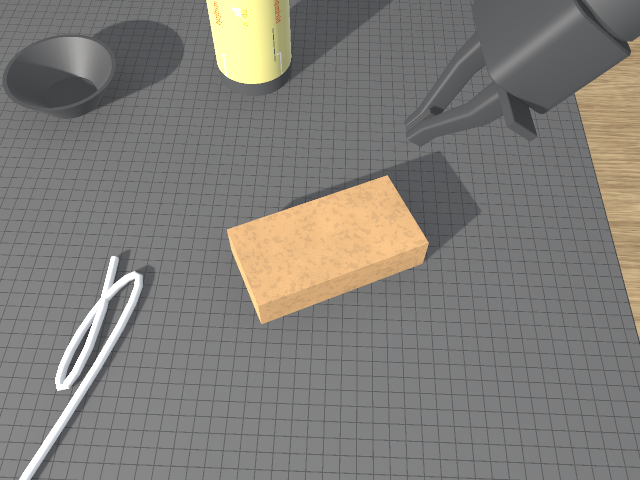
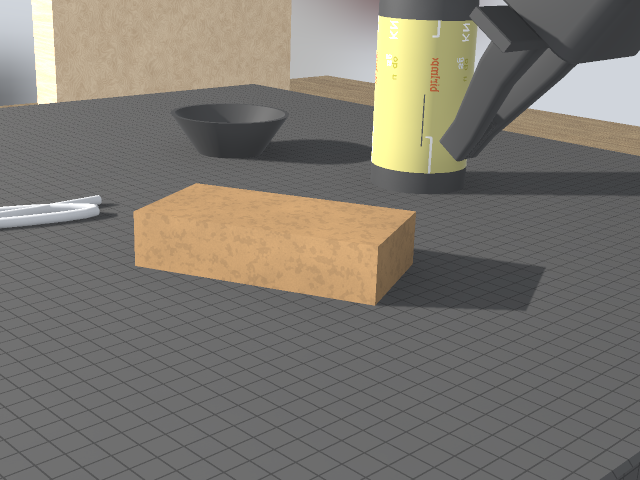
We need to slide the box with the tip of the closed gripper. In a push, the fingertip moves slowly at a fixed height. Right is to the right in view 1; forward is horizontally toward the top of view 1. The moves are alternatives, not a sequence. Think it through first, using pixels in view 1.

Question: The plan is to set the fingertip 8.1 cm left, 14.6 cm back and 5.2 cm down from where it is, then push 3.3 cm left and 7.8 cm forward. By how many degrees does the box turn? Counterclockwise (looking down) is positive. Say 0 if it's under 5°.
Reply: Center of mass: (326, 246)
Path: (300, 345) to (258, 248)
Looking along the push, its line passes 4.7 cm left of the center of mass.
Pushing on the left turns it clockwise.
Answer: -41

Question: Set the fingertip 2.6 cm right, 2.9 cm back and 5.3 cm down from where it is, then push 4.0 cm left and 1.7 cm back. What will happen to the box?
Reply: Center of mass: (326, 246)
Path: (439, 207) to (389, 225)
Looking along the push, its line passes 0.1 cm right of the center of mass.
That leaves almost no lever to turn it.
Answer: It slides along with almost no turn.

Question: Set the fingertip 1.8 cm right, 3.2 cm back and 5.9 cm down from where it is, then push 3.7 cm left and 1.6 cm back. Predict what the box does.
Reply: Center of mass: (326, 246)
Path: (428, 214) to (382, 231)
Looking along the push, its line passes 0.1 cm right of the center of mass.
That leaves almost no lever to turn it.
Answer: It slides along with almost no turn.

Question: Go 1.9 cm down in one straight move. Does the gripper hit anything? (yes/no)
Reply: Path of the gripper's tip: (412, 133) to (409, 150)
Height above the table: 6.5 cm to 4.6 cm
Nothing is in the way.
Answer: no
